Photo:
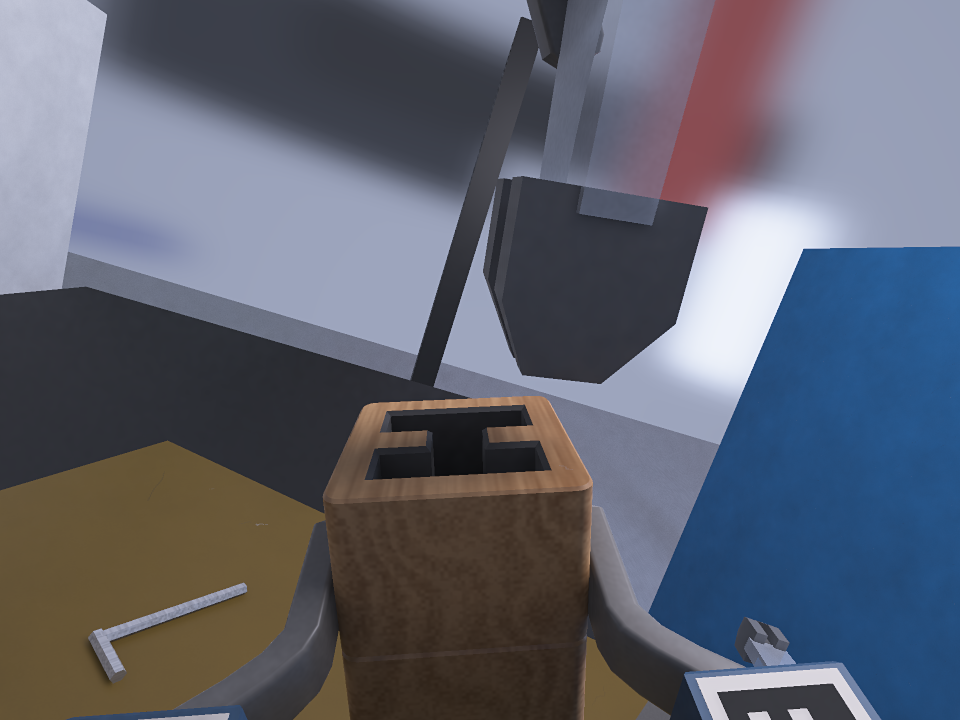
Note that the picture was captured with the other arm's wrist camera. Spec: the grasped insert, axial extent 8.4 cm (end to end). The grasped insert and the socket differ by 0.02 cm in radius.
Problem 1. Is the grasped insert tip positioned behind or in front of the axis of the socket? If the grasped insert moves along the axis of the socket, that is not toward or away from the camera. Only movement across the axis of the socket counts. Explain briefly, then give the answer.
Leading end at (552, 366), socket at (457, 436)
Gap along the axis ≈ 10.3 mm
Pushed straight in, it lands at (551, 429)
Its miss has a component of 6.2 px away from the viewer
Scale that way ≈ 2.66 px/mm
Offset = 6.2 / 2.66 = 2.3 mm
Final answer: Behind
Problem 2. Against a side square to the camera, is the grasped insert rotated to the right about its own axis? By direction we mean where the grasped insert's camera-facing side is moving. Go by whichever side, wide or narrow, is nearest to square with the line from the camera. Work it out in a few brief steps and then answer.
Across its leading end, its midline runs from (515, 361) to (588, 370)
Square to the camera, that would run from (515, 358) to (590, 374)
So it's rolled about 17° to the right
Final answer: Yes
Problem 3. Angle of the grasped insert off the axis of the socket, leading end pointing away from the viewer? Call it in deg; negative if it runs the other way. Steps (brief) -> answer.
If it were straight, the grasped insert would be seen about 74° from end-on
It's seen about 73° from end-on
Its rear end leans 74 - 73 = 1° toward the viewer, so its leading end points away from the viewer
Final answer: 1
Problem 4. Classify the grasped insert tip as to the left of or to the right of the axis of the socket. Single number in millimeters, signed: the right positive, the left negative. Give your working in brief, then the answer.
Leading end at (552, 366), socket at (457, 436)
Gap along the axis ≈ 10.3 mm
Pushed straight in, it lands at (551, 429)
Its miss has a component of 94.2 px to the right
Scale that way ≈ 6.49 px/mm
Offset = 94.2 / 6.49 = 14.5 mm
Final answer: 14.5
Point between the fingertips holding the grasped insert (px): (637, 21)
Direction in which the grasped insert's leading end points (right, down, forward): [-0.15, 0.94, 0.30]
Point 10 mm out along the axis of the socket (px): (454, 373)
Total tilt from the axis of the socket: 10 degrees
